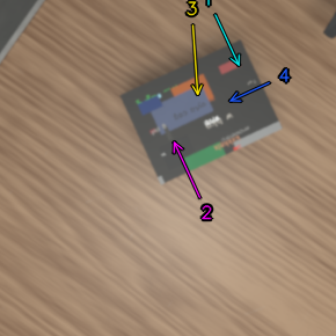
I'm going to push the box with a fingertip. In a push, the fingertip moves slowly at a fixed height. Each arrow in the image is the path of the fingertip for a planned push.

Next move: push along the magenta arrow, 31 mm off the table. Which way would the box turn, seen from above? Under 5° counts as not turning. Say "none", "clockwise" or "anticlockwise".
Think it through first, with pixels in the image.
The push goes from (199, 197) to (174, 142).
In the image, it goes mostly up.
The center of mass is at (199, 113).
The push's line passes left of the center of mass.
Pushing up, left of the center of mass, turns it clockwise.
Answer: clockwise
